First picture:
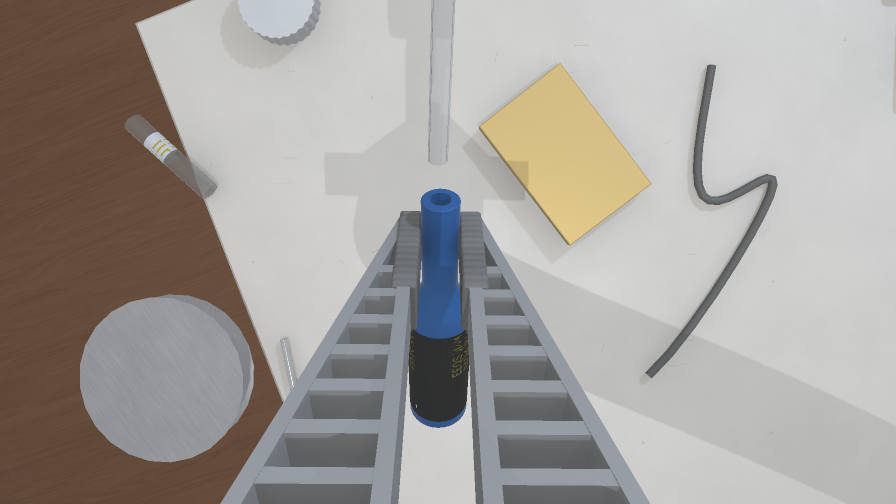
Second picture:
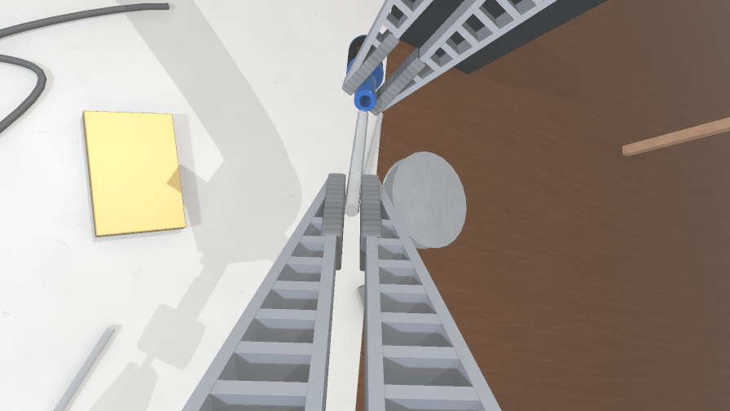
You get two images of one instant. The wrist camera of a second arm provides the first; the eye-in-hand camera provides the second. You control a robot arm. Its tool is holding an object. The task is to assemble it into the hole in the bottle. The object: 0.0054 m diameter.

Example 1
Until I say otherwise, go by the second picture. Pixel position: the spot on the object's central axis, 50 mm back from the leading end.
(357, 163)
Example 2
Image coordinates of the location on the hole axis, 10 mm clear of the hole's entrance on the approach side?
(365, 108)
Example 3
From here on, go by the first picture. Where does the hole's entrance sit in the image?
(440, 199)
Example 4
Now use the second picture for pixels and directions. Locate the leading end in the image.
(363, 114)
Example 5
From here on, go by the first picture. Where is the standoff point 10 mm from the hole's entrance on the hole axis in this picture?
(441, 168)
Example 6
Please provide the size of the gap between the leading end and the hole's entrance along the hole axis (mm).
10.7 mm
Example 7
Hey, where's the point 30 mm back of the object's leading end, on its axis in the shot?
(441, 49)
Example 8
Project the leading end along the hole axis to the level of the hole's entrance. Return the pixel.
(437, 193)
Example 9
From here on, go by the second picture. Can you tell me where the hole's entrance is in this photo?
(365, 101)
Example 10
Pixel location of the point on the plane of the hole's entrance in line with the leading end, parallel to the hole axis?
(363, 106)
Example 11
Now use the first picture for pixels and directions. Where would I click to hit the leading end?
(437, 160)
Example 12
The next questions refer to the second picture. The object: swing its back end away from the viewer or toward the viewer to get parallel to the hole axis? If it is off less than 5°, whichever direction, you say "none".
none
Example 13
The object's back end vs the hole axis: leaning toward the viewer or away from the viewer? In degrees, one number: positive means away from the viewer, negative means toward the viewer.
1
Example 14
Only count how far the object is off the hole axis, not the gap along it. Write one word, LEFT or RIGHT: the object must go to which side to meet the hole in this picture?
RIGHT
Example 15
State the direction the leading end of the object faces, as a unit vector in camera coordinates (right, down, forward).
[0.04, -0.55, 0.83]
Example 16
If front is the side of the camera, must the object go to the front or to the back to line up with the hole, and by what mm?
To the front, 2.8 mm.
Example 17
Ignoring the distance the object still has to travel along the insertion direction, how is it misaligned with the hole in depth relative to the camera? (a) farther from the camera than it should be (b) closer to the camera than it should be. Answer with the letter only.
a
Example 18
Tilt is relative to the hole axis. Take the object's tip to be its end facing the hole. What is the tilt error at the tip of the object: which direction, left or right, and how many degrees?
Right, 3°
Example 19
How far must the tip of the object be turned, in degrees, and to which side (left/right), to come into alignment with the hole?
3 degrees, left
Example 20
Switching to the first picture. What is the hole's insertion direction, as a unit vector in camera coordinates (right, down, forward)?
[-0.02, 0.76, 0.65]
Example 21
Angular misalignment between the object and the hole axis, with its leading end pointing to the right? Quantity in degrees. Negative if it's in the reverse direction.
-1
